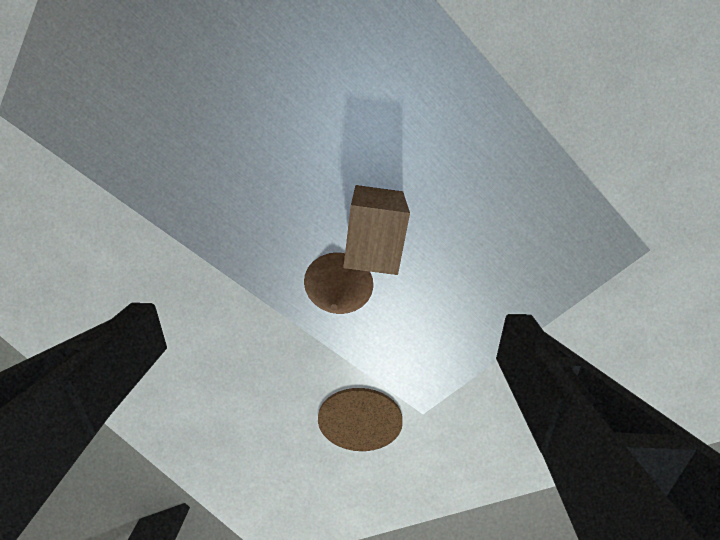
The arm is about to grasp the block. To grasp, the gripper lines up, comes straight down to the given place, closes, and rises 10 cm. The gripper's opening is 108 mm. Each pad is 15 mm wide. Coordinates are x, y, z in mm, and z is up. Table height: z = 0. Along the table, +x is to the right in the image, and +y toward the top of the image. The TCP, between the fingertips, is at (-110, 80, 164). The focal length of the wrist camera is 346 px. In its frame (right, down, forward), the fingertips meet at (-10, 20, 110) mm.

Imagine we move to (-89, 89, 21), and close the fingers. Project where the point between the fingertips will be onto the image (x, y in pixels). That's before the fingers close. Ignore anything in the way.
(384, 196)

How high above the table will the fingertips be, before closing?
21 mm

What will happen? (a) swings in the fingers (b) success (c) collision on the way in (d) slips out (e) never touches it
b
